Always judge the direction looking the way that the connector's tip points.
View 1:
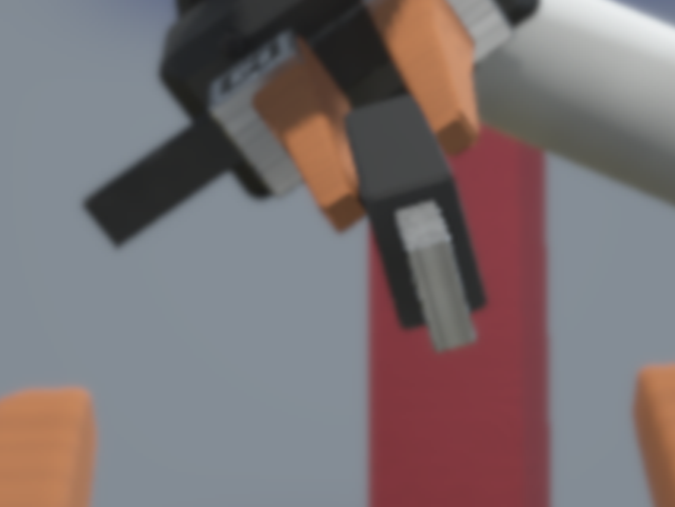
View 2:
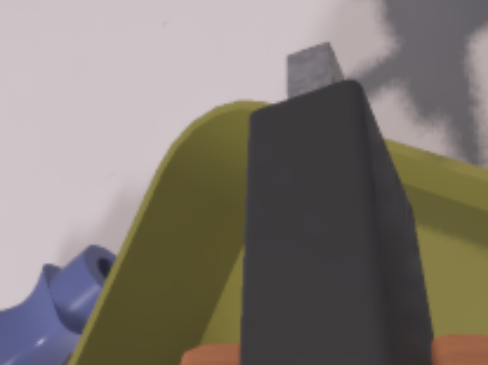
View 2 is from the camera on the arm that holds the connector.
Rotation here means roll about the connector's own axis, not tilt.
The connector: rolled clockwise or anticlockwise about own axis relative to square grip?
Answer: Anticlockwise

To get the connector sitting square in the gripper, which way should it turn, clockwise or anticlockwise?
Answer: Clockwise
